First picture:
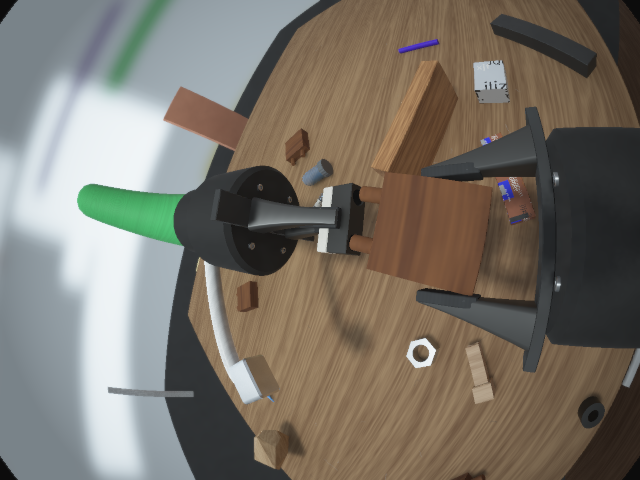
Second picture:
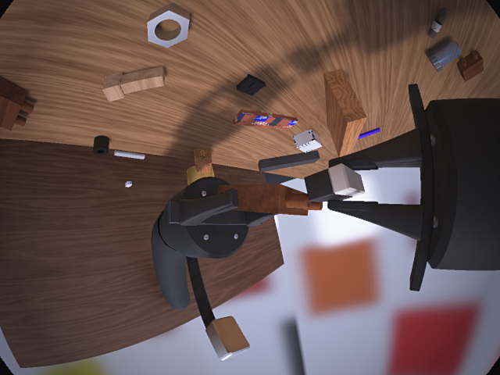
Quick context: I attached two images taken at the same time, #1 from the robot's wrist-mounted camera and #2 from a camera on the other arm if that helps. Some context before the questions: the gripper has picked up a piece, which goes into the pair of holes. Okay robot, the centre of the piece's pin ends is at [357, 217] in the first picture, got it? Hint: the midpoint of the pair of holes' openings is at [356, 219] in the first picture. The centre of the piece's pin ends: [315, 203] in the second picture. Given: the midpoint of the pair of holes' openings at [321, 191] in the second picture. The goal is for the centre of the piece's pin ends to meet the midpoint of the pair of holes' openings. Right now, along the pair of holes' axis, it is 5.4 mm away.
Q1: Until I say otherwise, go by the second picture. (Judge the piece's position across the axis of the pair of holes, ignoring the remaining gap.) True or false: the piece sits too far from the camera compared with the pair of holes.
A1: False
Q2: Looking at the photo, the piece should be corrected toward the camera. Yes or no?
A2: No
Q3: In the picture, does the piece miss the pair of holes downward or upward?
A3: It misses downward in the picture.
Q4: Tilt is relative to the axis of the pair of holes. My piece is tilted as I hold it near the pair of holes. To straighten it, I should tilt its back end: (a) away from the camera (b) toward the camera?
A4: a
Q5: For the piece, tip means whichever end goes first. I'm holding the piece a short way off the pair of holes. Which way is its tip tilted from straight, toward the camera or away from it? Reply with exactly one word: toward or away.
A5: away
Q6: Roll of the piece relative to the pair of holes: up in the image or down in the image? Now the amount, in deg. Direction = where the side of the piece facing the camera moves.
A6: Up, 3°
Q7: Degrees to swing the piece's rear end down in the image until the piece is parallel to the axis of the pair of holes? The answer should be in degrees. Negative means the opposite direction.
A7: 16
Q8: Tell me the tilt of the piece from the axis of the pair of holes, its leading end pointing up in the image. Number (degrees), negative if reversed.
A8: -16
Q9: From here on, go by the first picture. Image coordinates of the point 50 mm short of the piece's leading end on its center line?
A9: [451, 235]
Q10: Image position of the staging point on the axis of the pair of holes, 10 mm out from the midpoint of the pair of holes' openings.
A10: [371, 218]
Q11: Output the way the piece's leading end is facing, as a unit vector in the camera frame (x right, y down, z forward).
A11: [-0.82, -0.20, 0.53]
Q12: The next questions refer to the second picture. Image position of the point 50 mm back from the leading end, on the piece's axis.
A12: [253, 200]
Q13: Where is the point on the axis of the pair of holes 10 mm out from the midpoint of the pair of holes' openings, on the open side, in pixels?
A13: [308, 195]
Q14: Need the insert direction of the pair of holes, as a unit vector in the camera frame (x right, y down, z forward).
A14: [0.67, -0.28, -0.69]
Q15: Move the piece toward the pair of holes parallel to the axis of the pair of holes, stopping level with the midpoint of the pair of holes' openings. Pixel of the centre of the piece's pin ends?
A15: [323, 201]
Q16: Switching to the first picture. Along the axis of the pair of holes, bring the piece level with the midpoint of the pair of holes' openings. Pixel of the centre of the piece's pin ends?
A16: [349, 218]
